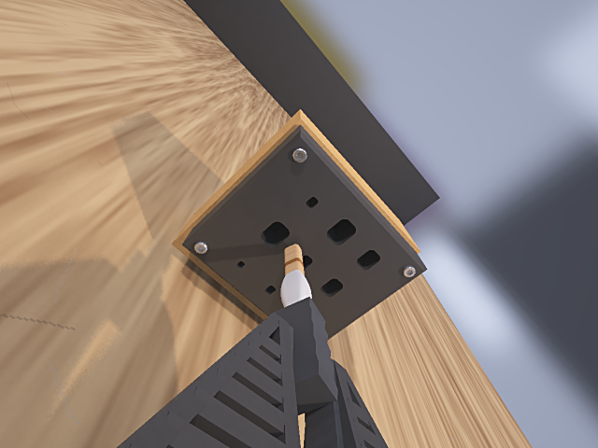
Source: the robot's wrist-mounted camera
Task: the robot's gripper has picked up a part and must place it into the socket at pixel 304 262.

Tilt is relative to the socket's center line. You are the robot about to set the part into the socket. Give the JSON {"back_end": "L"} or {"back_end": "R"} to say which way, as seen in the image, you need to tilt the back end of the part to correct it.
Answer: {"back_end": "L"}
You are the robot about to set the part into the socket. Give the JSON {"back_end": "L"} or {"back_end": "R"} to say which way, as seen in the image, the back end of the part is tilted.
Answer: {"back_end": "R"}
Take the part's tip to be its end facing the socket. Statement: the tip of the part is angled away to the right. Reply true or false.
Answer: false
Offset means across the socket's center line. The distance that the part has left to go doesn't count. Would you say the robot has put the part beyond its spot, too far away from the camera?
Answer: No
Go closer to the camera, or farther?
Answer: Farther.
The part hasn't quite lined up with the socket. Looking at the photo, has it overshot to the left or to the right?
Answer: It has overshot to the left.
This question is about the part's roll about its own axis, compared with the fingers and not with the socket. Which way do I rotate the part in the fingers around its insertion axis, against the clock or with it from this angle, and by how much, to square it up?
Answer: Against the clock, 17.5°
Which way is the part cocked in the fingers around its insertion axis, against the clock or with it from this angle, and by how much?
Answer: With the clock, 17.5°
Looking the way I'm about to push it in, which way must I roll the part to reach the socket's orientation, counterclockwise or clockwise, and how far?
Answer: Counterclockwise, 16.1°.
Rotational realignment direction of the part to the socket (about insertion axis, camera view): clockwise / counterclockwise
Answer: counterclockwise
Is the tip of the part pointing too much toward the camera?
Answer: Yes
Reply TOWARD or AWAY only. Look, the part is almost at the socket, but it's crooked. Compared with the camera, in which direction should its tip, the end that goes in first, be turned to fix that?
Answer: AWAY
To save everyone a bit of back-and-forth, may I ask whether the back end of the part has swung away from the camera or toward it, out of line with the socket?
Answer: Away
